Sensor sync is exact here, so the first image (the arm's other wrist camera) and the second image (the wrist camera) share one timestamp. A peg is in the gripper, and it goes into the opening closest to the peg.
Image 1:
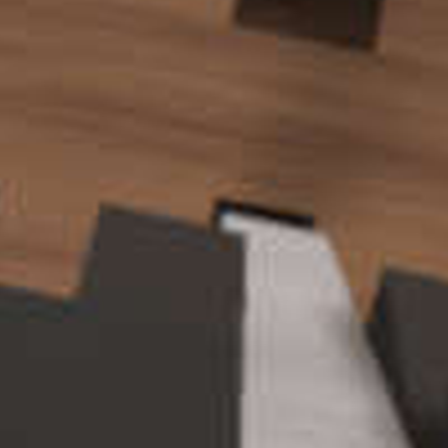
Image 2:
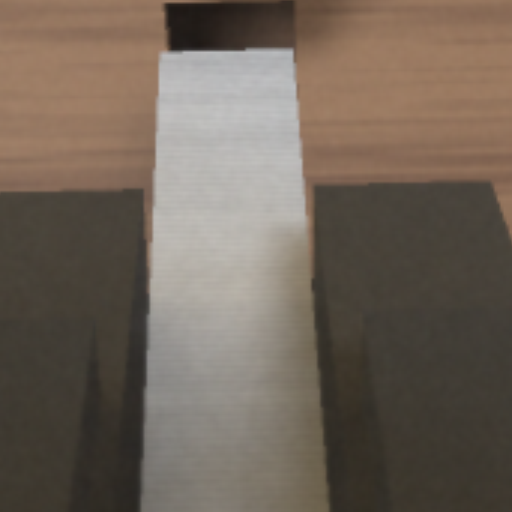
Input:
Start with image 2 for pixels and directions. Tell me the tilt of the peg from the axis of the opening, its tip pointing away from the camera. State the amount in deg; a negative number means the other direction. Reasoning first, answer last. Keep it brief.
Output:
Tip at (228, 108)
30 mm back along its center line: (232, 365)
If it were straight, that would be at (208, 365)
The difference has a component of 1.9 px closer to the camera
At about 12.43 px/mm, that's 1.9 / 12.43 = 0.2 mm
Its tail end leans asin(0.2 / 30) = 0° that way
Answer: 0
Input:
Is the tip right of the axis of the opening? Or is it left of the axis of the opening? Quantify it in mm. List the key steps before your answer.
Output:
Tip at (228, 108), opening at (232, 60)
Gap along the axis ≈ 7.2 mm
Pushed straight in, it lands at (231, 59)
Its miss has a component of 0.4 px left
Scale that way ≈ 12.79 px/mm
Offset = 0.4 / 12.79 = 0.0 mm
Answer: 0.0 mm
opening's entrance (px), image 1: (255, 255)
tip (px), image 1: (262, 274)
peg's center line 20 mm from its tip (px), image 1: (272, 334)
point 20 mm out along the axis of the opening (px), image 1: (276, 311)
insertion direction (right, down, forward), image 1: [-0.11, -0.35, 0.93]
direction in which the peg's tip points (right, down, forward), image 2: [-0.02, -0.66, 0.75]
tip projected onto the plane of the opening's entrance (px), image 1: (255, 256)
